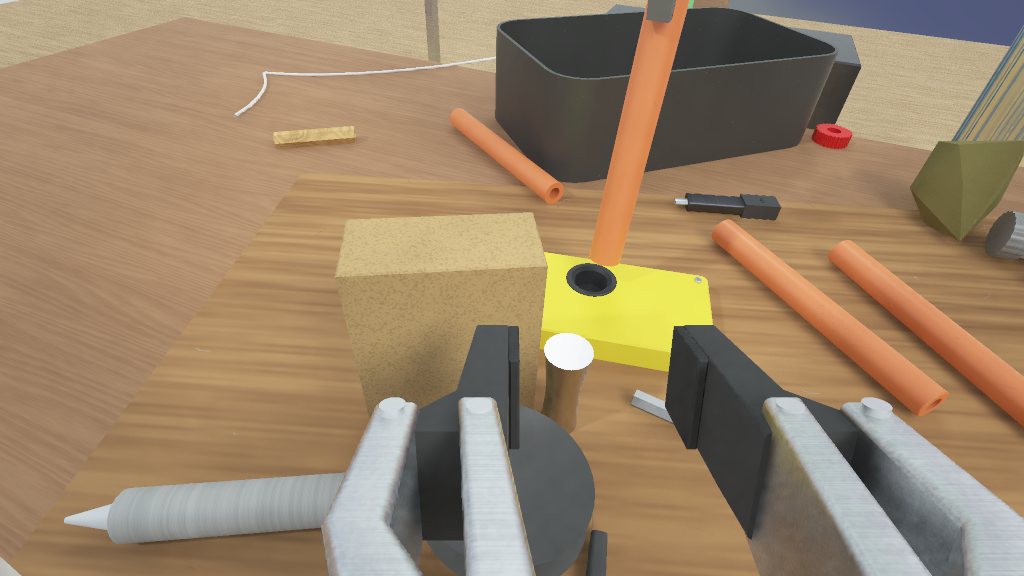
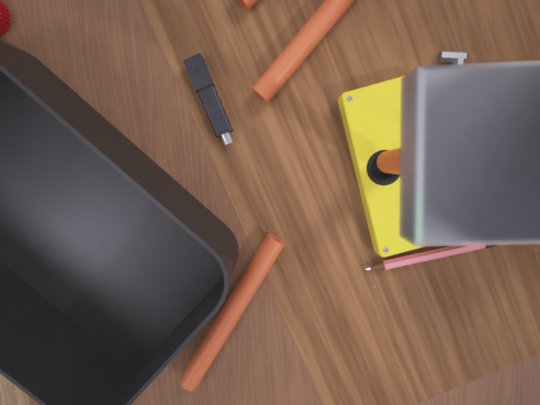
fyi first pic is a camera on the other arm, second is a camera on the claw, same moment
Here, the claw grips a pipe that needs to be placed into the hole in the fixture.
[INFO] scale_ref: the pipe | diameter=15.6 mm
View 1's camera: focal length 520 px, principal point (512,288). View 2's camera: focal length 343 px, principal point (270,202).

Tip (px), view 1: (604,258)
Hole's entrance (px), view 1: (591,278)
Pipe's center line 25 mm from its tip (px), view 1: (615,213)
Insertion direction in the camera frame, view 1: [-0.03, 0.75, 0.66]
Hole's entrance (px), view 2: (384,167)
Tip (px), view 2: (388,161)
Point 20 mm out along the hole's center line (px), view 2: (394,168)
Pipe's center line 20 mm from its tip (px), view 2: (394,161)
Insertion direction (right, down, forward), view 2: [-0.01, -0.11, 0.99]
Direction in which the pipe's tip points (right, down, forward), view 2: [0.16, -0.10, 0.98]
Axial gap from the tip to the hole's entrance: 13 mm
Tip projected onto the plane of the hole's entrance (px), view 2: (382,161)
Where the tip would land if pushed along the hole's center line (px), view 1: (600,278)
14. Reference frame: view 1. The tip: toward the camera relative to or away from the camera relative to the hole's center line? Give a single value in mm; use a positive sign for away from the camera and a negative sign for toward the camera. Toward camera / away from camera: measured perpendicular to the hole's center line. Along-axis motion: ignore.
1
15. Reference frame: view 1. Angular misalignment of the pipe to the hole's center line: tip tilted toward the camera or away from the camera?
Toward
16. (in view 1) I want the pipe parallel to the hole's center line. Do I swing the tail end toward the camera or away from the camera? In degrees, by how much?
Toward, 9.0 deg
